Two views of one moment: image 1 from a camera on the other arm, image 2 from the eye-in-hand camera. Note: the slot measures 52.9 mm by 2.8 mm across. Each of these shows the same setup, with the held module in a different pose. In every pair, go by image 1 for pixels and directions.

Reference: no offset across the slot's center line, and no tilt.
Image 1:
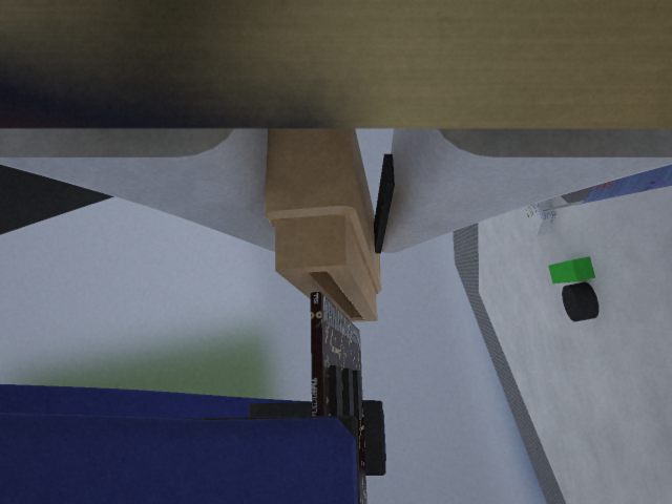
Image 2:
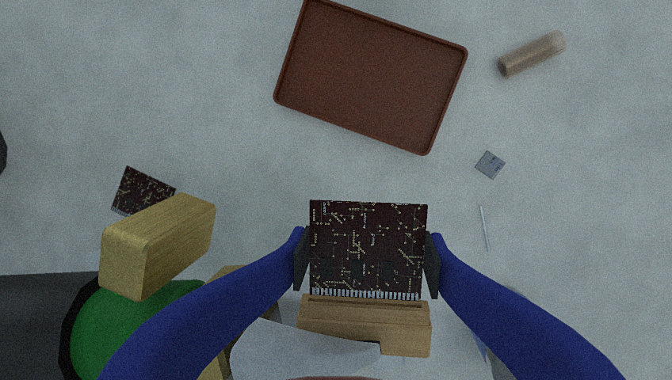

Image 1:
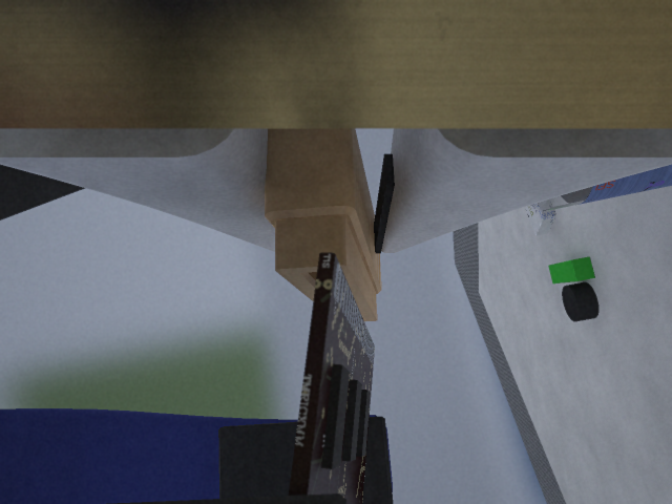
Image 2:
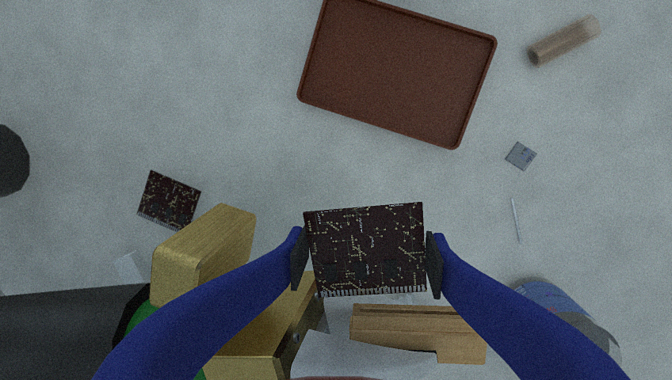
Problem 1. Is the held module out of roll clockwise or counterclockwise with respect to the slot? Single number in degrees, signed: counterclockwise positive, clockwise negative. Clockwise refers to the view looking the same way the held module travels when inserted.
0
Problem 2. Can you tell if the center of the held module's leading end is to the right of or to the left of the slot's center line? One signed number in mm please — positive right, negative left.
3
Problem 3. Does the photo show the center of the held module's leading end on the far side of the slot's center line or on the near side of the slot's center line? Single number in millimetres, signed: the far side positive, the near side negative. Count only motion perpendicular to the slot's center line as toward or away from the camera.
-21
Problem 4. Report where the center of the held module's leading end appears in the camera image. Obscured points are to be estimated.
[356, 314]
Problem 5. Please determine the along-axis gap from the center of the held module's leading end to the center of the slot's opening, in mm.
5 mm

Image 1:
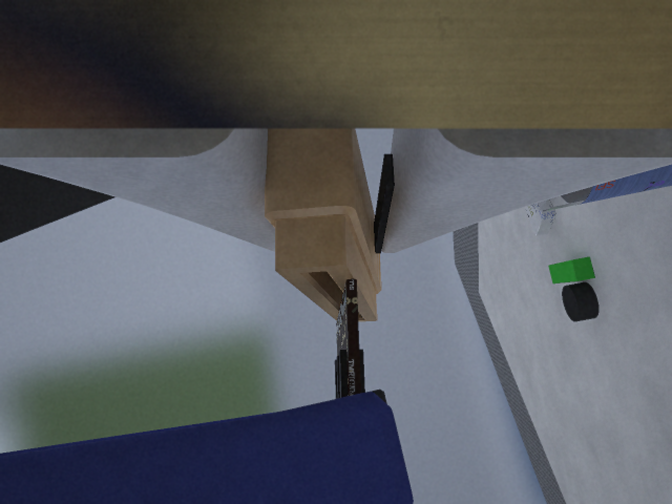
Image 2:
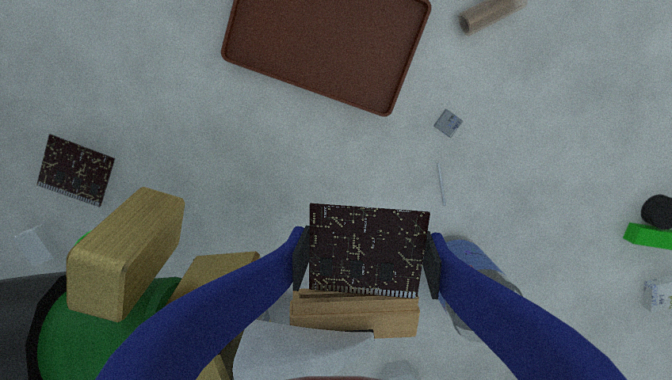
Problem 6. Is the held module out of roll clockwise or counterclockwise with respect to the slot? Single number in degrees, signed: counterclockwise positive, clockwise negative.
-10
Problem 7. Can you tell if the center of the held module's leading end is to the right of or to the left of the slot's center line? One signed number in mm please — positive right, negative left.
0
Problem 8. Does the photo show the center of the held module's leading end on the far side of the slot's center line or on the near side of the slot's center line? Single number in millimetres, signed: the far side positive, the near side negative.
3
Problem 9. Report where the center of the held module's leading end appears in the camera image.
[343, 306]
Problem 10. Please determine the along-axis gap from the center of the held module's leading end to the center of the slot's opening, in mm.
0 mm

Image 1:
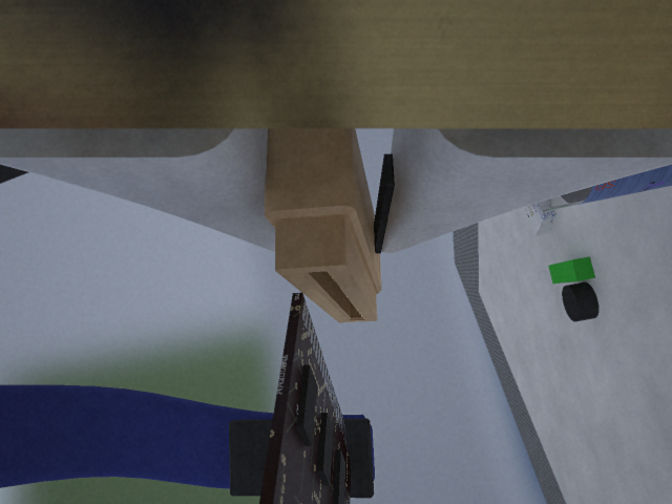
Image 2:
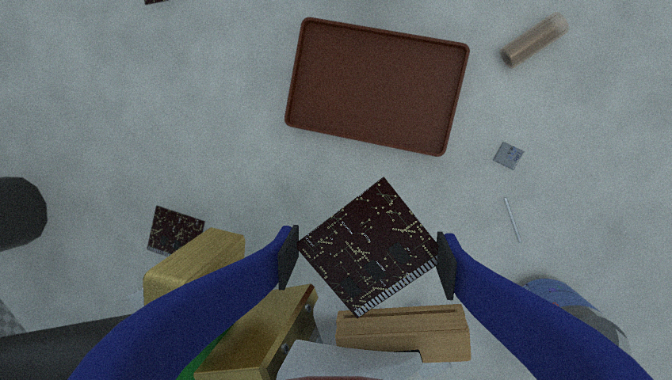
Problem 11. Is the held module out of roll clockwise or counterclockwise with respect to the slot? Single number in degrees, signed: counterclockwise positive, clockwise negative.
1
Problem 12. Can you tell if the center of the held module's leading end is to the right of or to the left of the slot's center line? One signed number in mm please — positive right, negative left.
-3
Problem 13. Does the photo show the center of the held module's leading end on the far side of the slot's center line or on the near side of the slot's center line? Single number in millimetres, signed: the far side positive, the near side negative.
3
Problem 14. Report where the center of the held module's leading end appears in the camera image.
[327, 381]
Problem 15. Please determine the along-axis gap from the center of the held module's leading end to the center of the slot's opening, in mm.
15 mm

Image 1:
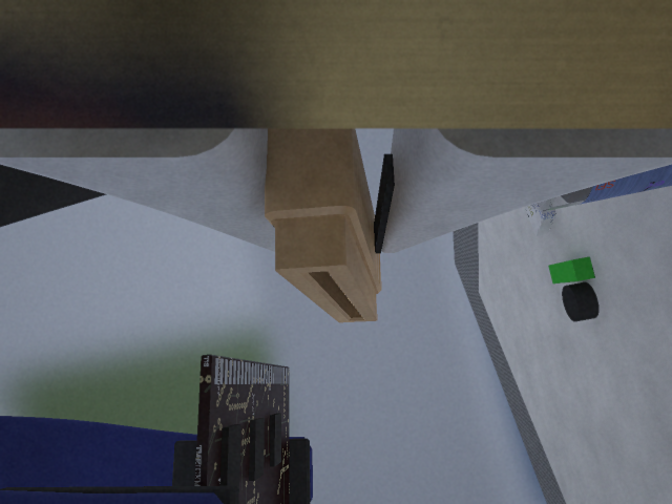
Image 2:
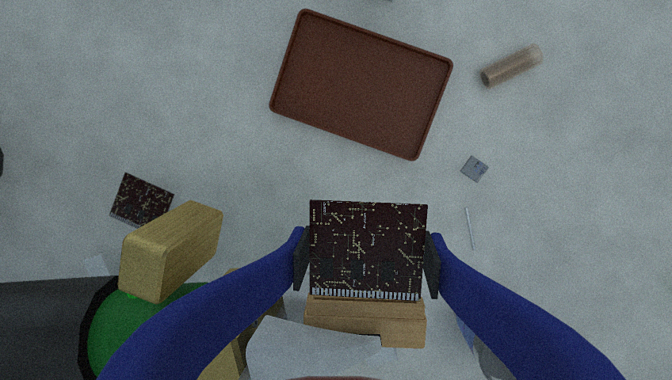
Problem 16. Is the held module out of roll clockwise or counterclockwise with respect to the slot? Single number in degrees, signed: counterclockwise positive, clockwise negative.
-2
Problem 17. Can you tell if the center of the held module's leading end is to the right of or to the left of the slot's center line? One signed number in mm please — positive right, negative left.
-16
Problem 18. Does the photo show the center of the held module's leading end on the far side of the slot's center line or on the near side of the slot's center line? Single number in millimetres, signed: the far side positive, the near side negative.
3
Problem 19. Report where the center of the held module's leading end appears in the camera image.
[257, 362]
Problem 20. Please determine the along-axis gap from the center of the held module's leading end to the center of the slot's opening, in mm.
11 mm

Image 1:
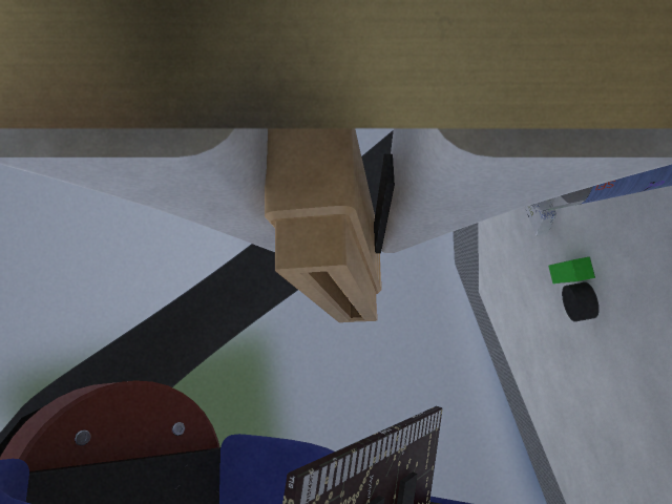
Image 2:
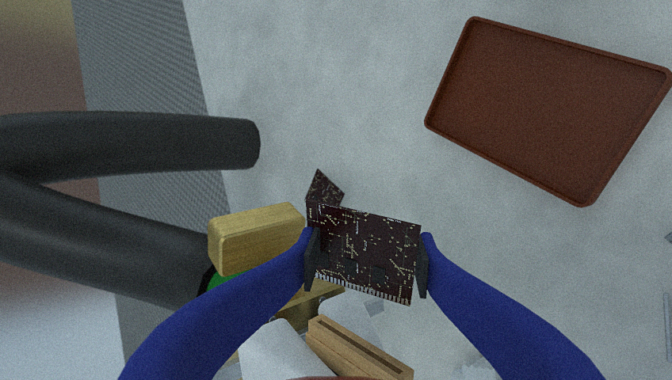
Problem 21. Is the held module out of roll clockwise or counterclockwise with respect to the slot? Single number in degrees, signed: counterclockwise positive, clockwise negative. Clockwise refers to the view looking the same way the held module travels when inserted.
22
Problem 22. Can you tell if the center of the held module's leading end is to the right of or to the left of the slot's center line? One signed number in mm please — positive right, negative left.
7
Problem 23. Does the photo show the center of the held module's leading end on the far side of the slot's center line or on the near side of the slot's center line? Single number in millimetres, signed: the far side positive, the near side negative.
-7
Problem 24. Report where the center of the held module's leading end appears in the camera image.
[386, 430]
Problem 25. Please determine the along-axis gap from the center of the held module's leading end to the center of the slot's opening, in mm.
23 mm
